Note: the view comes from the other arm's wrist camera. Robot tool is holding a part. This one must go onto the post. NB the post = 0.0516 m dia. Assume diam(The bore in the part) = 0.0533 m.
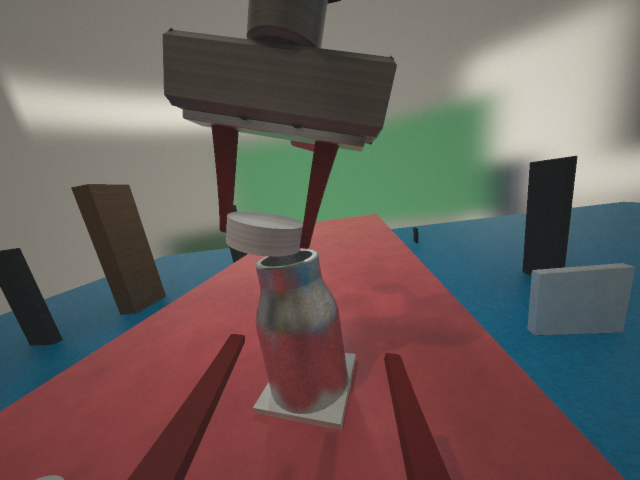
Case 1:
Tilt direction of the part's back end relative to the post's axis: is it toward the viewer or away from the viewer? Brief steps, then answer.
If it were straight, the part would be seen about 80° from end-on
It's seen about 73° from end-on
Its back end leans 80 - 73 = 7° toward the viewer, so its bottom points away from the viewer
Answer: toward
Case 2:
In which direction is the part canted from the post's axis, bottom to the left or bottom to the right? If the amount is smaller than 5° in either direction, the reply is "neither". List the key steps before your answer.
Bottom at [264, 243]
10 mm back along its center line: [266, 231]
If it were straight, that would be at [262, 231]
The difference has a component of 3.9 px to the right
At about 1.34 px/mm, that's 3.9 / 1.34 = 2.9 mm
Its back end leans asin(2.9 / 10) = 17° that way, so its bottom points to the left
Answer: left
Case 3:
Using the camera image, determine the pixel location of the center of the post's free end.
[287, 257]
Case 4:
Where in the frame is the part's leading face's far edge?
[265, 234]
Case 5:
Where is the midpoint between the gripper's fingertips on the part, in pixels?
[264, 239]
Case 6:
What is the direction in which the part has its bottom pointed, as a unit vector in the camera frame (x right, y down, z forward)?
[-0.16, 0.94, 0.29]
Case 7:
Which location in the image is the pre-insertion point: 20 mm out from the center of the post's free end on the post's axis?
[282, 233]
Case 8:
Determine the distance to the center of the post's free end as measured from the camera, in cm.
18.9 cm
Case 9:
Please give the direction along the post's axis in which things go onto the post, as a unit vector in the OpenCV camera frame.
[0.15, 0.96, 0.24]
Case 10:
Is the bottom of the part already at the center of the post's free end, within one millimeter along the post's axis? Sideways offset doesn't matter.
no
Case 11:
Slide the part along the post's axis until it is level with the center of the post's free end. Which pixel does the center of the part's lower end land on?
[268, 262]
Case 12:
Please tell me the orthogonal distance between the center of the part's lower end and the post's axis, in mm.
15.5 mm
